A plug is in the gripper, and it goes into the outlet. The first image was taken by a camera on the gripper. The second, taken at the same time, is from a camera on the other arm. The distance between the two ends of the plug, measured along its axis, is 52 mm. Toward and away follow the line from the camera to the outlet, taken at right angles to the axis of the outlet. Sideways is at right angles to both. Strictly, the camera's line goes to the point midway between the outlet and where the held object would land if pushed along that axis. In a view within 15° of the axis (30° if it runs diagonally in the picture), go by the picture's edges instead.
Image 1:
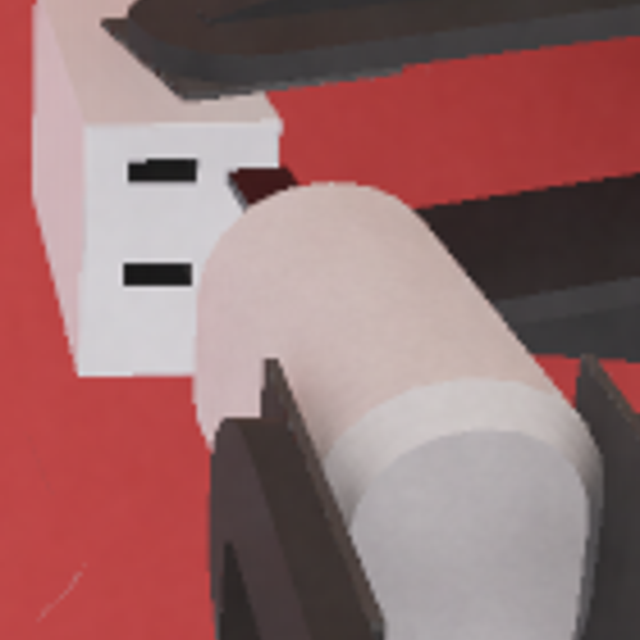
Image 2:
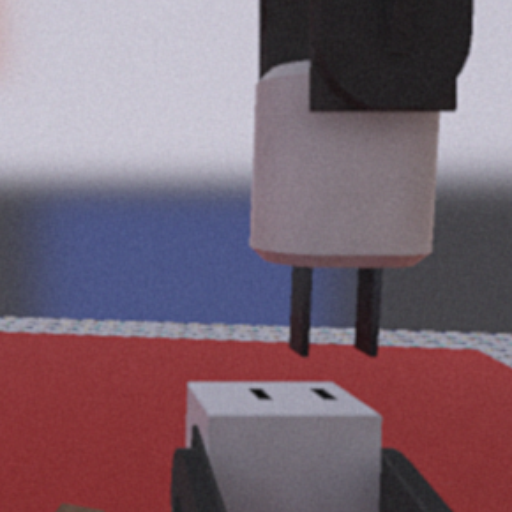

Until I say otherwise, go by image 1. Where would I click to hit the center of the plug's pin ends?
(252, 228)

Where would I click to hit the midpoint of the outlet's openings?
(160, 223)

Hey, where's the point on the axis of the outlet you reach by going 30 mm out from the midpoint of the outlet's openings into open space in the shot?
(223, 383)

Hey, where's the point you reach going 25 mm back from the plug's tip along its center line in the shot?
(334, 367)

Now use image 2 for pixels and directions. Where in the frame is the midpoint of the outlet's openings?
(291, 393)

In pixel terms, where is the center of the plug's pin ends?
(332, 353)

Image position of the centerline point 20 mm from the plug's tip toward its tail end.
(337, 248)

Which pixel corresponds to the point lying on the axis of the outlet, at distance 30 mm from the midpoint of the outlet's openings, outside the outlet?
(295, 245)

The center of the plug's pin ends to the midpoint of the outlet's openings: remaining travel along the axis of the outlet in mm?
10.0 mm

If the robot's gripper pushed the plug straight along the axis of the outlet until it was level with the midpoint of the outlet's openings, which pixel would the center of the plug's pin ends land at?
(330, 405)

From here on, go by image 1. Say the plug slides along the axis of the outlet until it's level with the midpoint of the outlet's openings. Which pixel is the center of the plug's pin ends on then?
(230, 183)

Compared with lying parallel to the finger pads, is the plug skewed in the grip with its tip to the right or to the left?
left

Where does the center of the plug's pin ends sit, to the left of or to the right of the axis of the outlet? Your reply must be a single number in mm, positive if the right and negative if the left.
8.8

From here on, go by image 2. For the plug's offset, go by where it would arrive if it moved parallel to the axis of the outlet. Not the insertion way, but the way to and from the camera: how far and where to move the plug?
5.3 mm farther from the camera
